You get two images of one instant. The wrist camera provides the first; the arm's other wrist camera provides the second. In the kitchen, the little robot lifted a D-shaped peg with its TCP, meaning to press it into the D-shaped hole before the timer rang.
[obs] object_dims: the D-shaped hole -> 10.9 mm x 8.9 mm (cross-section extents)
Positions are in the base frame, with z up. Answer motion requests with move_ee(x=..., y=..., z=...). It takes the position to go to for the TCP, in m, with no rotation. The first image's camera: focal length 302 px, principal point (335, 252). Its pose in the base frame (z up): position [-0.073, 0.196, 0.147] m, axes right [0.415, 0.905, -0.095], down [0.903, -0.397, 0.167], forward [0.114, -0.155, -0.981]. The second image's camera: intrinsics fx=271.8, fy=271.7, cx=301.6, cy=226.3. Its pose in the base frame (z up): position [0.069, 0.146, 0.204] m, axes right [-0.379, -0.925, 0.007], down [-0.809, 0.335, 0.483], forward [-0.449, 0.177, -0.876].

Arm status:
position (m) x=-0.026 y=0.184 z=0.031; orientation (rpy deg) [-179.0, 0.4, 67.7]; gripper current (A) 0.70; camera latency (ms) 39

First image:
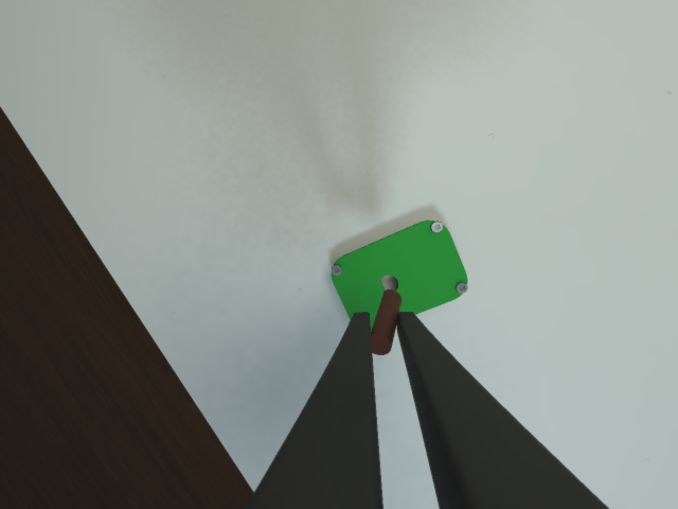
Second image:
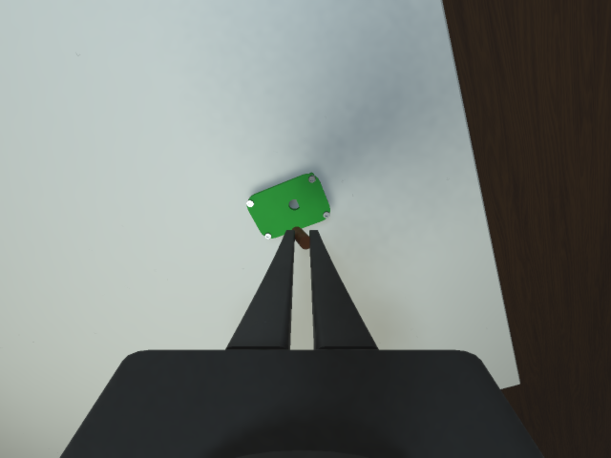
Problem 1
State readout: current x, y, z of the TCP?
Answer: x=-0.026 y=0.184 z=0.031

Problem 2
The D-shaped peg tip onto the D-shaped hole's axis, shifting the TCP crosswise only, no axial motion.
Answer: move_ee(x=-0.020, y=0.184, z=0.031)

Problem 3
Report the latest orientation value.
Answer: [-179.0, 0.4, 67.7]
